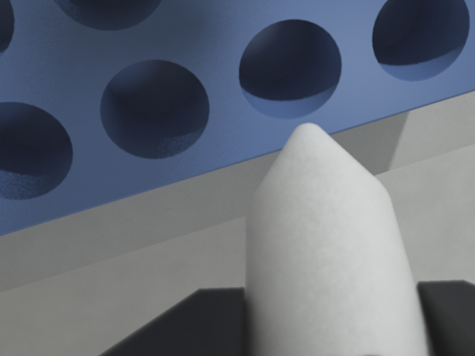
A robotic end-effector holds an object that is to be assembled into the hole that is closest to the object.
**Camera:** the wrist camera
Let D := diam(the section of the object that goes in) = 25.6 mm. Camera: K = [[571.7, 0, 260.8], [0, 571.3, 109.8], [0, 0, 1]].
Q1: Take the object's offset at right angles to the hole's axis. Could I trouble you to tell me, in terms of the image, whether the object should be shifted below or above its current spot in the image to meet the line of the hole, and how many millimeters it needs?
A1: Above, 0.8 mm
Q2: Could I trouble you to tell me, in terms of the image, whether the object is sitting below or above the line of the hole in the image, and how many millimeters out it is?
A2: Below, 0.8 mm
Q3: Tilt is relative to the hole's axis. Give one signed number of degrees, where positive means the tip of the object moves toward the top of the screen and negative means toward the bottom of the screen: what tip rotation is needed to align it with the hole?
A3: -13
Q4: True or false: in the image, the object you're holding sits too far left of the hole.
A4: True
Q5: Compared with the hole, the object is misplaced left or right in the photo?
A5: Left
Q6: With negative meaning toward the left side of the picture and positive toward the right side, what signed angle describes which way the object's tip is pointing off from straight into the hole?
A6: +9°
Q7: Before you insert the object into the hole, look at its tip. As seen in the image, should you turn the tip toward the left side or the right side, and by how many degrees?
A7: The left side, 9 degrees
